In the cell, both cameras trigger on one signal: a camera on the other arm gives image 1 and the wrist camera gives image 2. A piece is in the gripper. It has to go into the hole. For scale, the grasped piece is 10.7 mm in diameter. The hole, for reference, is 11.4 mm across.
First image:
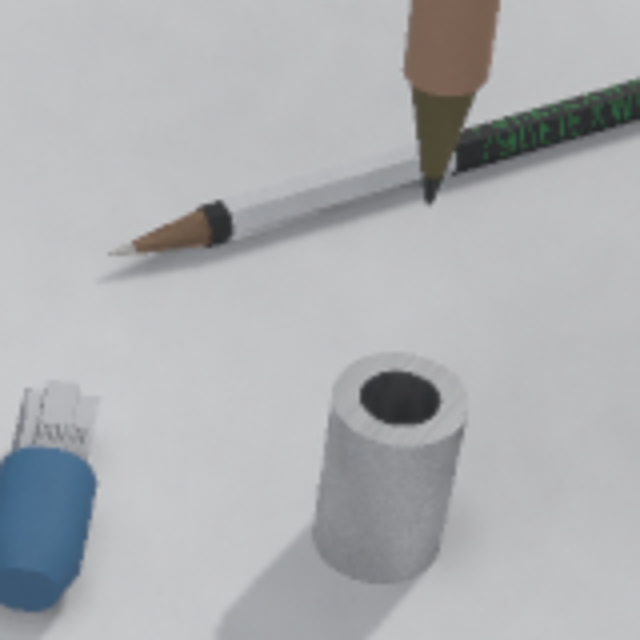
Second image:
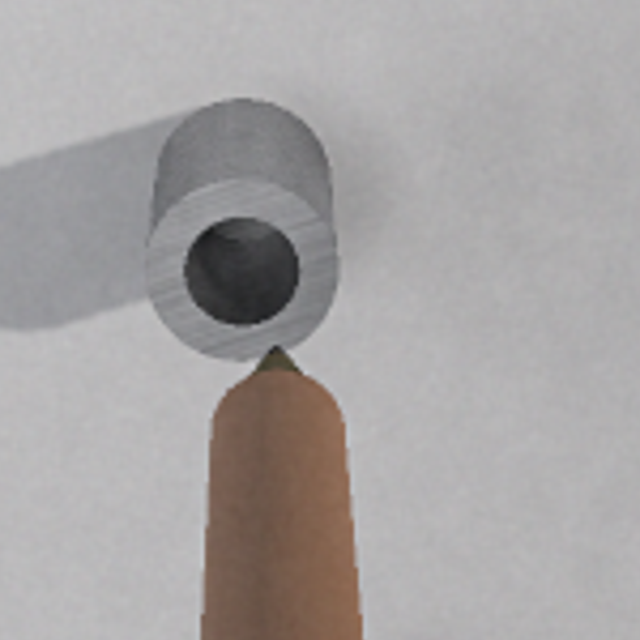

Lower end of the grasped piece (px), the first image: [429, 203]
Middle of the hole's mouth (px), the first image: [400, 398]
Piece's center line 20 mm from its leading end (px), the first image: [446, 68]
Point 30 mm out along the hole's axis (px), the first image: [430, 226]
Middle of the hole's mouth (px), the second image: [242, 271]
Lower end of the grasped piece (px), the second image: [276, 351]
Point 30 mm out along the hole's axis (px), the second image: [240, 390]
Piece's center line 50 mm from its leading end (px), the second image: [281, 593]
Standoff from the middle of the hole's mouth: 30.0 mm
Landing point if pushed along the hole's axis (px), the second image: [273, 236]
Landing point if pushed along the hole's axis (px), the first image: [399, 375]
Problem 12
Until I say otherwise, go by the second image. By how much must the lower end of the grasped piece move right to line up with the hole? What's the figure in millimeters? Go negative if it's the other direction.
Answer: -3.1
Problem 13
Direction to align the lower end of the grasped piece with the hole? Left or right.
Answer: Left
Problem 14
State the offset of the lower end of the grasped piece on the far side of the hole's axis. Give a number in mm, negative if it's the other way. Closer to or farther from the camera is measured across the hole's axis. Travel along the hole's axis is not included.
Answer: -3.6
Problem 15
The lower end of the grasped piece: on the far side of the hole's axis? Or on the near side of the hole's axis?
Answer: Near side
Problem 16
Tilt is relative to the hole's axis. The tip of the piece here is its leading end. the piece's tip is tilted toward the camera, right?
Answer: no
